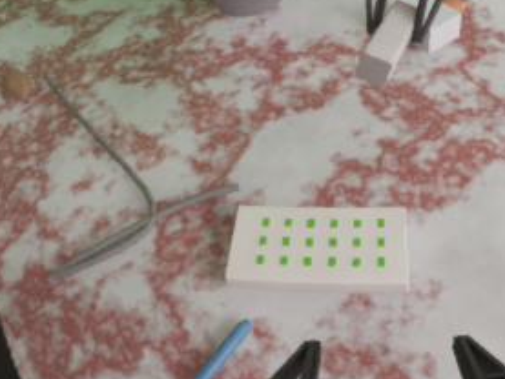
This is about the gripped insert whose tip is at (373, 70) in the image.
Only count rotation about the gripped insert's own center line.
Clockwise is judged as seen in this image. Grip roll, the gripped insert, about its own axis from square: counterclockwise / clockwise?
Clockwise
